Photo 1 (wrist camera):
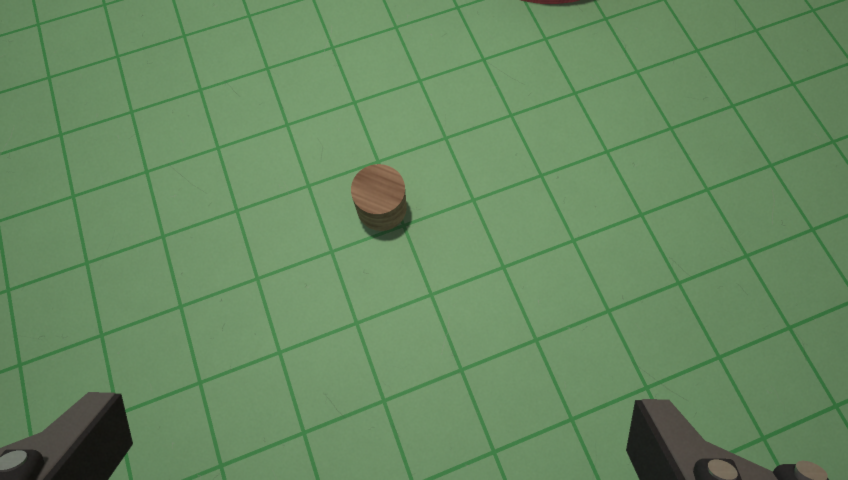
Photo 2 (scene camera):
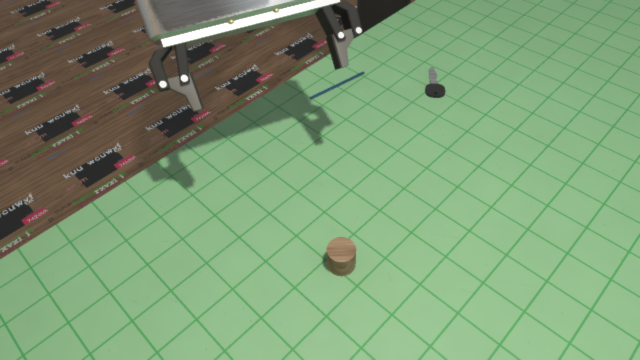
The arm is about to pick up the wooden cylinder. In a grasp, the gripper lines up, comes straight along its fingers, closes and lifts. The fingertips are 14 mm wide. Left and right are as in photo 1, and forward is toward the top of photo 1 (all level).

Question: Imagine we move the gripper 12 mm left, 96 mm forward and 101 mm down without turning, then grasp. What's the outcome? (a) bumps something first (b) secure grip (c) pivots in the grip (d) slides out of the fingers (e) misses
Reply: b
